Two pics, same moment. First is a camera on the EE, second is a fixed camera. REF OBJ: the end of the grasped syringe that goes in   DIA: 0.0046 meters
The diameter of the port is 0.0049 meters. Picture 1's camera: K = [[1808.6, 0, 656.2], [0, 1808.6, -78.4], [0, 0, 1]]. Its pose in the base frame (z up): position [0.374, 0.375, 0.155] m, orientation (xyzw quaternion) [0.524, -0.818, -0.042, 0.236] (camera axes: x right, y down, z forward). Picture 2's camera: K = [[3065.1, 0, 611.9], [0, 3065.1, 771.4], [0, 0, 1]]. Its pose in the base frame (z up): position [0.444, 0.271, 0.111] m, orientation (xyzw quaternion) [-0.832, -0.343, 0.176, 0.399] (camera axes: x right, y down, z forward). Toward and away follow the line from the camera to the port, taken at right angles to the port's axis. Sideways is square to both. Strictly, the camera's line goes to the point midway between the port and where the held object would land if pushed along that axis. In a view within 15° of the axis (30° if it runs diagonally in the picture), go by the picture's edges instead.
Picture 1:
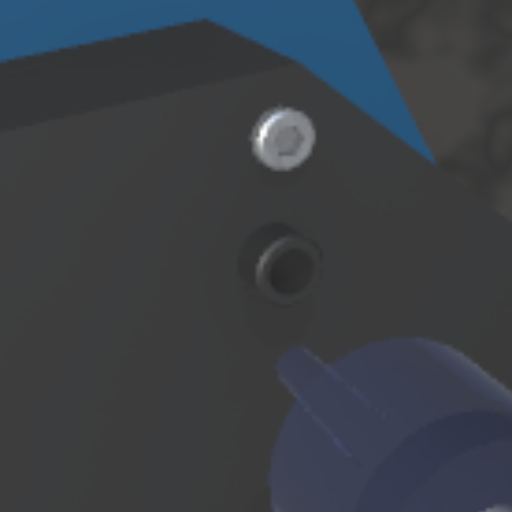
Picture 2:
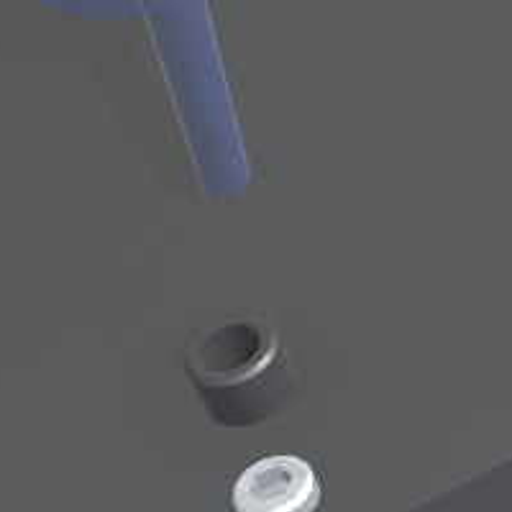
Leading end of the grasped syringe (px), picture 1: (295, 365)
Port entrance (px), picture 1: (291, 272)
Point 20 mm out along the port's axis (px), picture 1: (389, 338)
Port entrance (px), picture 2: (229, 347)
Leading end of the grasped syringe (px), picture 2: (225, 180)
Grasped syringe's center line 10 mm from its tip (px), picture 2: (194, 73)
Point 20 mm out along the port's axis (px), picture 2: (132, 147)
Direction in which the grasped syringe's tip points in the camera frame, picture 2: [0.13, 0.61, 0.78]
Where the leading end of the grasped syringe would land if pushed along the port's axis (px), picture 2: (273, 283)
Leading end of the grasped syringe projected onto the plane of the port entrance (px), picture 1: (247, 328)
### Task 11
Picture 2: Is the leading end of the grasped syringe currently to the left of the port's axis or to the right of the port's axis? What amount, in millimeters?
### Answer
5 mm right
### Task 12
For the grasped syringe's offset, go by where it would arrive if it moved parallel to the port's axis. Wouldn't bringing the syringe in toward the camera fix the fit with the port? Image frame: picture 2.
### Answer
Yes
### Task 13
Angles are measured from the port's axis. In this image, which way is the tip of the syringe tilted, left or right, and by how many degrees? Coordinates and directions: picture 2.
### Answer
Left, 7 degrees
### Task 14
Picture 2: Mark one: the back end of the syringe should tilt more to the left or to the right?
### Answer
left
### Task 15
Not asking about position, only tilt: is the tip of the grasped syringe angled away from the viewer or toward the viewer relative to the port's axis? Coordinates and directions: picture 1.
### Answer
Away
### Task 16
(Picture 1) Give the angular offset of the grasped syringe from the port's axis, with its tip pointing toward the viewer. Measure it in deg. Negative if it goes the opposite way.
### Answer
-6
